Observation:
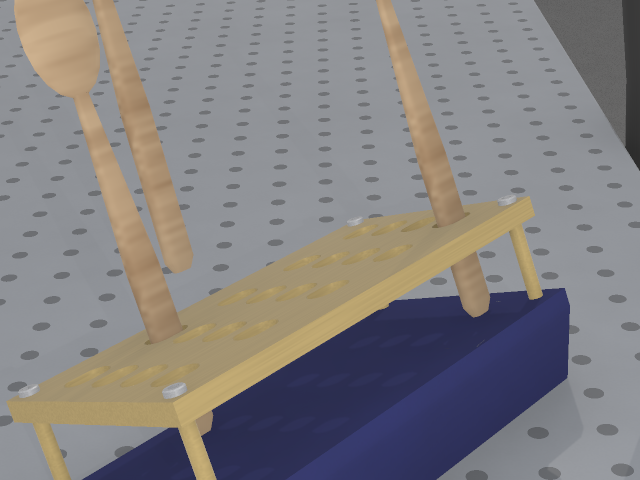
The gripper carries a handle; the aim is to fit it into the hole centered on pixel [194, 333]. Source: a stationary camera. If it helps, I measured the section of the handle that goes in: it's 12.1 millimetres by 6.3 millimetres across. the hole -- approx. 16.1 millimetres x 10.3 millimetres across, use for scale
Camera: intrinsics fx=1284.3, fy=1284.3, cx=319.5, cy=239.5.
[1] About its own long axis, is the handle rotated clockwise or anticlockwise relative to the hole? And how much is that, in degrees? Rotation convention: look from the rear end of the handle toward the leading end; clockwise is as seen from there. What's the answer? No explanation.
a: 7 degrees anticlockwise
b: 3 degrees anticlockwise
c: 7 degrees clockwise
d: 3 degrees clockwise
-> a
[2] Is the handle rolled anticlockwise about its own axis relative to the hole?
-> yes
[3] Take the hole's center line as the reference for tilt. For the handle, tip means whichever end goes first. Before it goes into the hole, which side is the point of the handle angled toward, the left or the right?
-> It's angled toward the left.
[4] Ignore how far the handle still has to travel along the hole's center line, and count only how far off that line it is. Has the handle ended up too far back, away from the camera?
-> Yes
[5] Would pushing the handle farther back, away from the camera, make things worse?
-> Yes
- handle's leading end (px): (182, 270)
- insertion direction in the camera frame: [0.31, 0.93, 0.18]
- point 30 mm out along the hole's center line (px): (163, 243)
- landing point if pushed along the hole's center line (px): (193, 302)
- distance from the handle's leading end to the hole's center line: 48.9 mm
